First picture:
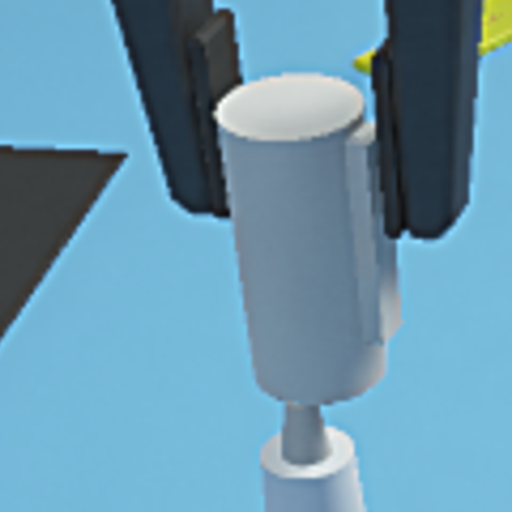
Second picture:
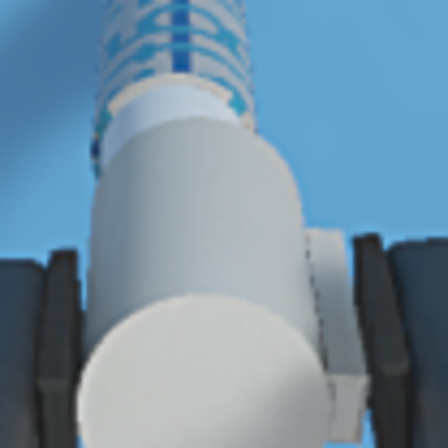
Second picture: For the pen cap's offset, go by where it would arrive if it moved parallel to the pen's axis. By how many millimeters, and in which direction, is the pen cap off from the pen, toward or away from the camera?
3.2 mm toward the camera
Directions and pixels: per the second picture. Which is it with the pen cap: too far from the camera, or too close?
Too close to the camera, 3.2 mm.
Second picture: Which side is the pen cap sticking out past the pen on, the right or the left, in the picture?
right
